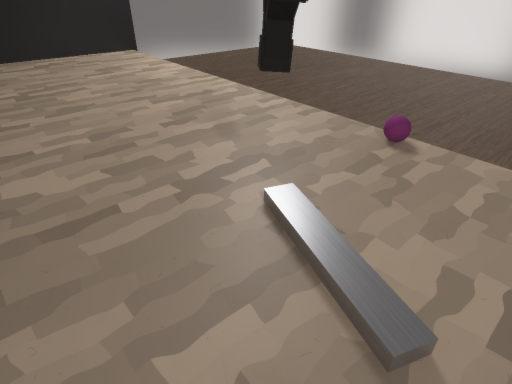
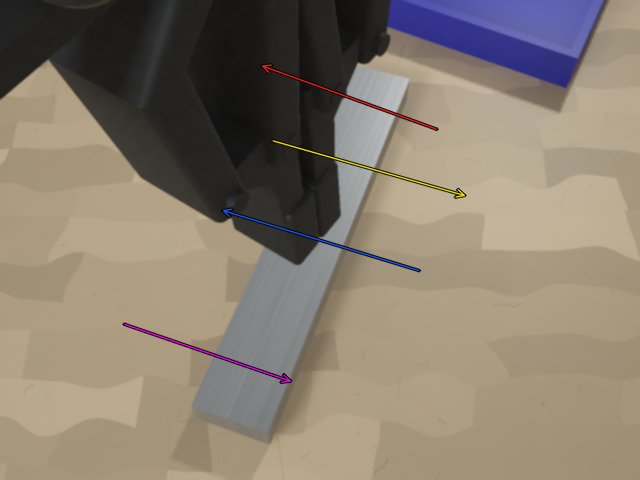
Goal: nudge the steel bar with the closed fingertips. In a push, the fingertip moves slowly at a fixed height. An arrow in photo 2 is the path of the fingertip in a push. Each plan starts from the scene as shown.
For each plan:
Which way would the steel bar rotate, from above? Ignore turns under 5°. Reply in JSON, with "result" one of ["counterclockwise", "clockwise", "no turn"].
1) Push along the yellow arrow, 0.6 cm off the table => {"result": "clockwise"}
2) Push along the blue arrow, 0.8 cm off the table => {"result": "clockwise"}
